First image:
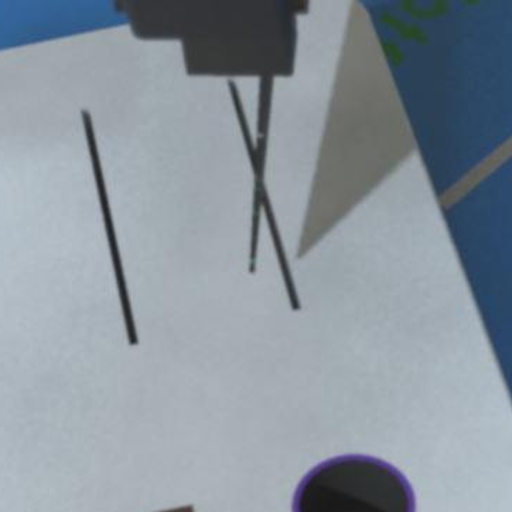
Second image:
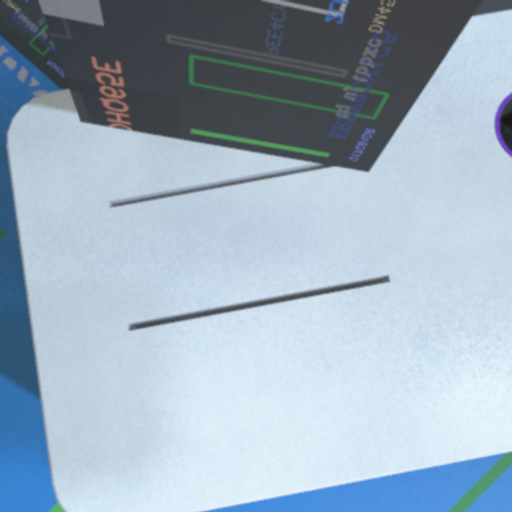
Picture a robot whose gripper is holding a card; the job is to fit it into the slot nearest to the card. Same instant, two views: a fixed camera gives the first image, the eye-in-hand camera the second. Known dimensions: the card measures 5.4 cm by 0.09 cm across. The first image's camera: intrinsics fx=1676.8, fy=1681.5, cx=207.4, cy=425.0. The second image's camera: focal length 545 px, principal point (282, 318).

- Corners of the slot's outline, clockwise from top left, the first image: (227, 81), (235, 79), (300, 305), (291, 307)
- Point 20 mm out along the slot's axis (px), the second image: (226, 139)
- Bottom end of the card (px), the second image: (230, 146)
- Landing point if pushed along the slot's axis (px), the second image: (236, 173)

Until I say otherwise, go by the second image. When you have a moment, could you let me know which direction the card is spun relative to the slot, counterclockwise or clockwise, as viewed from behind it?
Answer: Clockwise
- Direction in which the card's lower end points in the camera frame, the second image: [-0.16, 0.22, 0.96]

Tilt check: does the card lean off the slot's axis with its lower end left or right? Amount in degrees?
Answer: 11° left

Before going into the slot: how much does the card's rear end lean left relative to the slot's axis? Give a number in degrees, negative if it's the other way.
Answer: -11
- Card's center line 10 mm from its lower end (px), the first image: (268, 91)
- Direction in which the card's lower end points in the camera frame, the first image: [-0.01, 0.43, 0.90]
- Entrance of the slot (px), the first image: (261, 187)

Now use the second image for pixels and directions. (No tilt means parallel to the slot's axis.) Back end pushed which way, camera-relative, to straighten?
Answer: Toward the camera.

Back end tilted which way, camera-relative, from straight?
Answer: Away from the camera.

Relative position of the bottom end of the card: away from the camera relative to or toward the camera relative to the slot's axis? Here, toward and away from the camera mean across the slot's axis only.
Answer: Away
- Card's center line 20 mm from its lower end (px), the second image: (239, 78)
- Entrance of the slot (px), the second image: (236, 181)
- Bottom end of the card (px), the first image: (266, 129)
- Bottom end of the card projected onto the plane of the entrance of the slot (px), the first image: (271, 186)
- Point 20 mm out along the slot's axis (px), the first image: (252, 100)
